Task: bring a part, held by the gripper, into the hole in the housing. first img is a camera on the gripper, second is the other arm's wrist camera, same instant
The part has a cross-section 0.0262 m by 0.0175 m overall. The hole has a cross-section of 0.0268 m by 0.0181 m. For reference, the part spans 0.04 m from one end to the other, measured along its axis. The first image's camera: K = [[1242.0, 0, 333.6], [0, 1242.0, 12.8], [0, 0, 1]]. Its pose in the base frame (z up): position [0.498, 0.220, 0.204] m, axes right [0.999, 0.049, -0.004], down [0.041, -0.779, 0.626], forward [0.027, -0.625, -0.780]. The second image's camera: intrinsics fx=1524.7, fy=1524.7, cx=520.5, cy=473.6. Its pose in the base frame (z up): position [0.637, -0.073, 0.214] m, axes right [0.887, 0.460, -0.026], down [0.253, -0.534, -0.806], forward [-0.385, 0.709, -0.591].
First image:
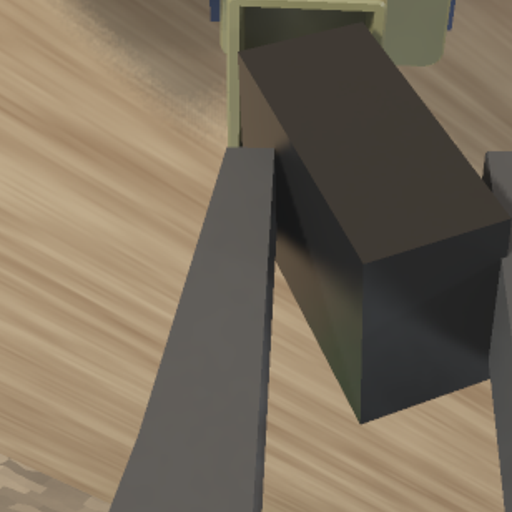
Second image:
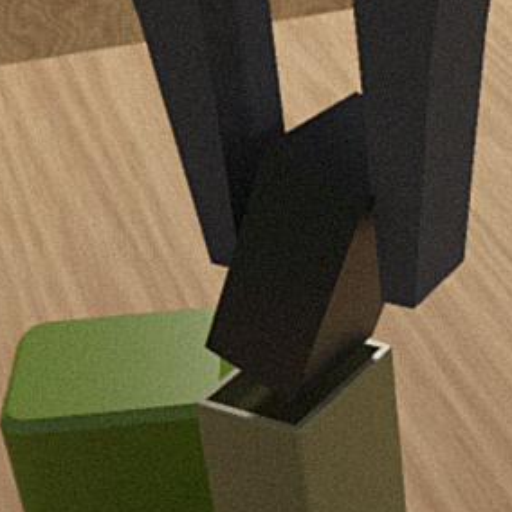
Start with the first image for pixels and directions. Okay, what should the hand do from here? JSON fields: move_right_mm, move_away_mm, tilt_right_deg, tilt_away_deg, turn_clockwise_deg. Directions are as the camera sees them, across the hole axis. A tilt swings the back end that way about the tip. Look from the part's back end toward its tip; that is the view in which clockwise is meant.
{"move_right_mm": 0.0, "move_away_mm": 0.0, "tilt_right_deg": -23, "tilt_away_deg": 5, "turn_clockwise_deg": 2}

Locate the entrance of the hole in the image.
(303, 83)

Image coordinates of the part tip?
(302, 114)

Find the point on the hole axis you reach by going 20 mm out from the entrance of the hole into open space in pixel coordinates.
(299, 189)

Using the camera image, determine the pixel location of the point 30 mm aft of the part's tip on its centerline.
(395, 264)

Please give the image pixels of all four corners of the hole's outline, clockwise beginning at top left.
(239, 6), (374, 11), (361, 154), (238, 149)

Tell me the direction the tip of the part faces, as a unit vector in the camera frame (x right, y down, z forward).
[-0.39, -0.53, 0.76]

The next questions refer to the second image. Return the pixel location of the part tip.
(291, 341)

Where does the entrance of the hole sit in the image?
(295, 373)

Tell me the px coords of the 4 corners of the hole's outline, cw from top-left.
(205, 399), (296, 325), (382, 347), (295, 426)

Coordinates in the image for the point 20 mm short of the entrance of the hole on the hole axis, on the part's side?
(281, 269)

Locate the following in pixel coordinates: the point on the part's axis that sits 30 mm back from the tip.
(341, 198)

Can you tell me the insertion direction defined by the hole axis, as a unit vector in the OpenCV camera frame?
[0.03, 0.81, 0.59]

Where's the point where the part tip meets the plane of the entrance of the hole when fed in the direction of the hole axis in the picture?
(295, 373)

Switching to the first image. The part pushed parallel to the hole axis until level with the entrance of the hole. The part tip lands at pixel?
(303, 83)
